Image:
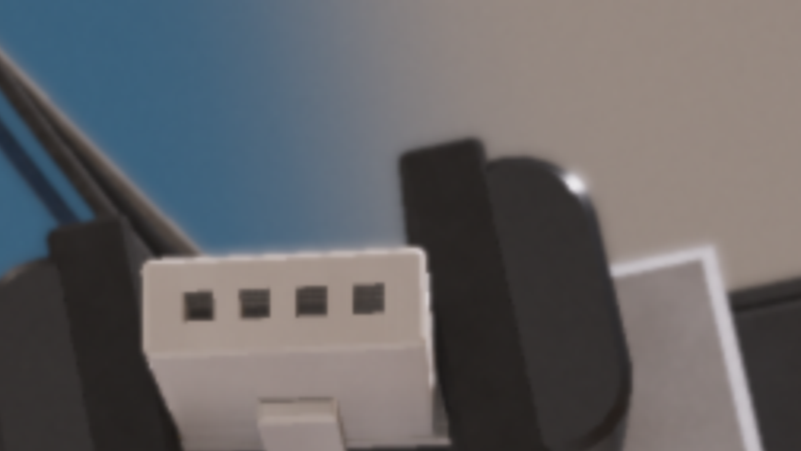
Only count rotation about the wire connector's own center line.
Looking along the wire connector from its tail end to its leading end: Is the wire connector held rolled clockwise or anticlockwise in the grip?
Anticlockwise
